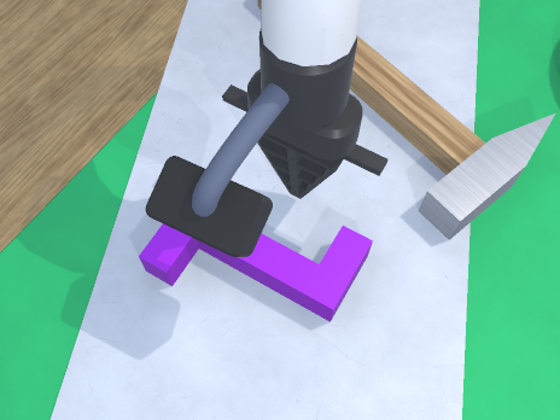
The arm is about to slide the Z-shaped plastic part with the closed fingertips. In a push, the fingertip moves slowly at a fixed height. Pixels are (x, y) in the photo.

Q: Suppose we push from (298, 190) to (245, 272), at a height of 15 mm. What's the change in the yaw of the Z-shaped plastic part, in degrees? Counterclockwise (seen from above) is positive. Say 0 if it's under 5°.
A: 0
